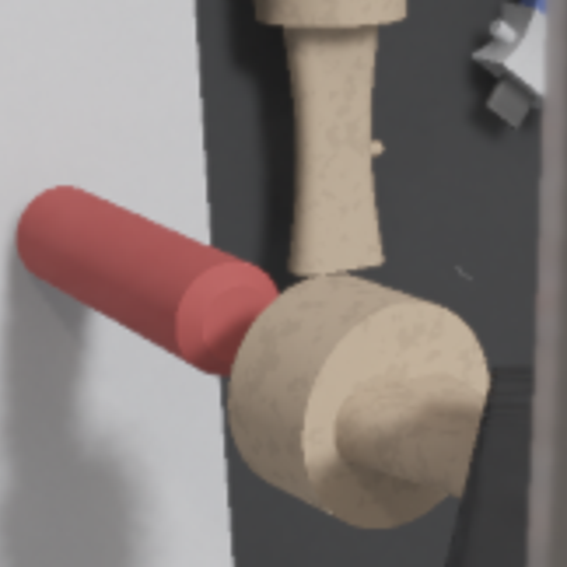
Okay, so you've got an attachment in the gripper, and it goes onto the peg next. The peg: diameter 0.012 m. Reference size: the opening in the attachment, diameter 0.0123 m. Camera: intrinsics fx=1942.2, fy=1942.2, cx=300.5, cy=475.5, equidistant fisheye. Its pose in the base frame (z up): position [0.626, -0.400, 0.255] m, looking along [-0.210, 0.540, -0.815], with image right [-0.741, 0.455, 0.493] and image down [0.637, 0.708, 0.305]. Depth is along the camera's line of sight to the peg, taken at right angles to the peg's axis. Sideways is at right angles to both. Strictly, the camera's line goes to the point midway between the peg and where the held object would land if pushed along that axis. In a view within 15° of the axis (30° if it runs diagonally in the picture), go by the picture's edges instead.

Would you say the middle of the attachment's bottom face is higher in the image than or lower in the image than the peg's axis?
lower
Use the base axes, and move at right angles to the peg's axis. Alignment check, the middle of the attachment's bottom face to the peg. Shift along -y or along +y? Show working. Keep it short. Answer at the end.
Move toward the bottom of the picture ≈ -1.4 mm, along [0.90, 0.44, 0.00]
Move to the far side ≈ -5.5 mm, along [-0.44, 0.90, 0.00]
y: -1.4 × 0.44 + -5.5 × 0.9 = -5.6 mm
Final answer: -y
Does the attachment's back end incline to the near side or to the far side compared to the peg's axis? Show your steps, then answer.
Leading end at [320, 383]
20 mm back along its center line: [449, 438]
If it were straight, that would be at [431, 442]
The difference has a component of 15.2 px to the far side
At about 8.67 px/mm, that's 15.2 / 8.67 = 1.8 mm
Its back end leans asin(1.8 / 20) = 5° that way, so its leading end points to the near side
Final answer: far side
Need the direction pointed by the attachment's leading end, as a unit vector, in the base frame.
[0.08, -0.06, -0.99]
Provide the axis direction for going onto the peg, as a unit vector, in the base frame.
[0.00, 0.00, -1.00]
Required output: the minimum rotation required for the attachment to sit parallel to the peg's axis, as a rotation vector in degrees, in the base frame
[3, 5, 0]
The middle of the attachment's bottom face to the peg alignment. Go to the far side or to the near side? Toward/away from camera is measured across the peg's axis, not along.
near side
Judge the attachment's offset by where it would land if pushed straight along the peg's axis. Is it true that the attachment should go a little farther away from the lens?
No
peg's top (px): [238, 324]
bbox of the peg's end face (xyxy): [202, 285, 272, 362]
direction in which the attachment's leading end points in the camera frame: [-0.58, -0.29, 0.76]
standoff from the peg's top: 9.7 mm
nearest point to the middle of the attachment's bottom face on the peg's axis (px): [284, 348]
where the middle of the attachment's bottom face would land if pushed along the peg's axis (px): [272, 357]
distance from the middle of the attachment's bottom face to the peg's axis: 5.7 mm
